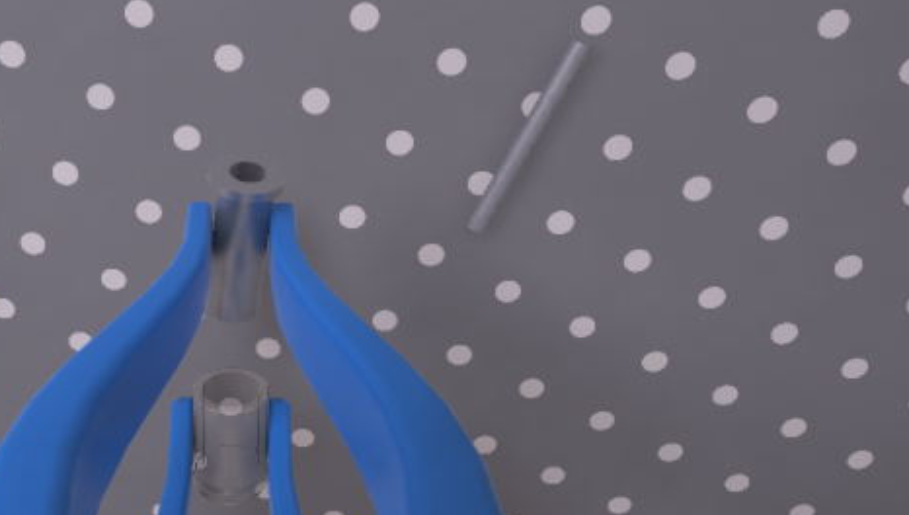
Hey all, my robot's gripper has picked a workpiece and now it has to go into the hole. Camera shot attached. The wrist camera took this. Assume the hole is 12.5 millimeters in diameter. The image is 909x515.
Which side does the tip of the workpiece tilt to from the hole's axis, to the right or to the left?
Left
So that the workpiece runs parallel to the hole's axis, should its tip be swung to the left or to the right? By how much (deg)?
Right, 5 degrees
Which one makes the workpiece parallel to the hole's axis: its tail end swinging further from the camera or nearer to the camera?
Further
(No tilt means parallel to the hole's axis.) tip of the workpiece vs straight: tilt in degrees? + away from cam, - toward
+10°
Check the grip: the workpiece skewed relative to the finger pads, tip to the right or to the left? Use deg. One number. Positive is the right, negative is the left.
-5
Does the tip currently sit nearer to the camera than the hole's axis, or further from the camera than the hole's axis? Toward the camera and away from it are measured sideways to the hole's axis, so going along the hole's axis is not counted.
Further
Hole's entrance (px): [231, 388]
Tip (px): [232, 305]
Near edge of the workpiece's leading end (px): [231, 323]
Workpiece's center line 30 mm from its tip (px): [246, 186]
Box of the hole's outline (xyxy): [202, 372, 259, 406]
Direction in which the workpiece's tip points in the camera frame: [-0.09, 0.83, 0.55]
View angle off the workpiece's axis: 49 degrees
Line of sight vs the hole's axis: 54 degrees
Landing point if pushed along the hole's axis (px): [231, 383]
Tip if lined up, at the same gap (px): [231, 310]
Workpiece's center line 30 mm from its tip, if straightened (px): [233, 173]
